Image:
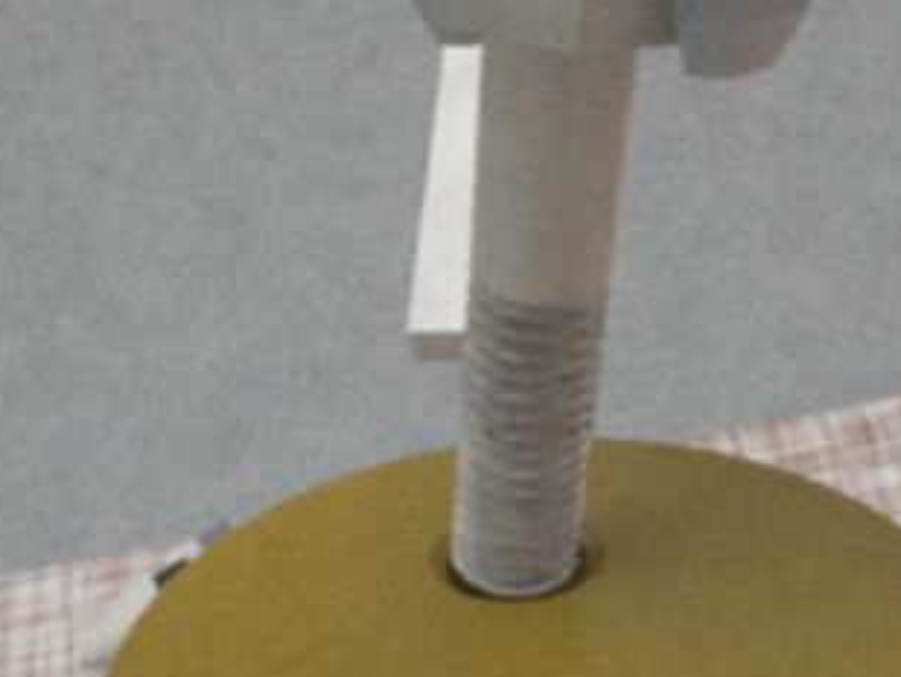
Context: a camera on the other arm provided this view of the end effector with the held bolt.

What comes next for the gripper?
Tilt the held bolt's rear end 6° to the left and 8° away from the viewer, pivoting on its leading end. Move the held bolt 1.5 mm away from the viewer. Then guide it straight in.
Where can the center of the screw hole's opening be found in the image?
[517, 552]
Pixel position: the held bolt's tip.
[513, 558]
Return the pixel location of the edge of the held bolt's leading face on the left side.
[452, 556]
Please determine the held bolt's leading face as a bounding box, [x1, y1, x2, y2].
[452, 520, 574, 598]
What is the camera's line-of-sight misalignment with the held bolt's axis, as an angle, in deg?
51
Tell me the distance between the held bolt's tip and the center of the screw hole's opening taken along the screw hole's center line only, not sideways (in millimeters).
0.6
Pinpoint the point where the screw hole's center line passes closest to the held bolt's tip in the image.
[517, 541]
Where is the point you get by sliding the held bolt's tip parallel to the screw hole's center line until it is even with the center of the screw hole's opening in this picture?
[514, 569]
